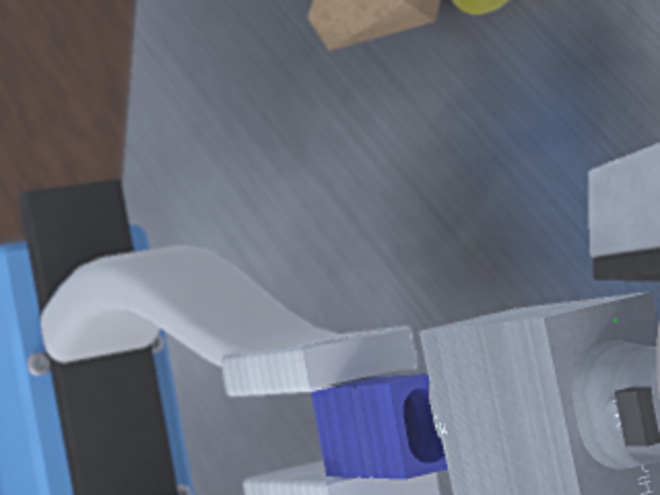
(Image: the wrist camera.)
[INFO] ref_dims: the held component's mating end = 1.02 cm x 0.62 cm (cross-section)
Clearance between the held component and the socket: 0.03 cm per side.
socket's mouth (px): [426, 425]
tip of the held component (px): [452, 407]
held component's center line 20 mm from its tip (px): [538, 405]
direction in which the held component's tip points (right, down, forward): [-0.33, 0.03, 0.94]
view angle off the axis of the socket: 31.6°
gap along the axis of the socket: 27.1 mm
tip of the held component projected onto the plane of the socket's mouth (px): [346, 411]

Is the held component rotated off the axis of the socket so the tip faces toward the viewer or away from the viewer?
away

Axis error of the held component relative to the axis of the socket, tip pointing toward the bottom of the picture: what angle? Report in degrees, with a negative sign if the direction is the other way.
-0.7

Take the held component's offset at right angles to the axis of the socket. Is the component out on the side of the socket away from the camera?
No
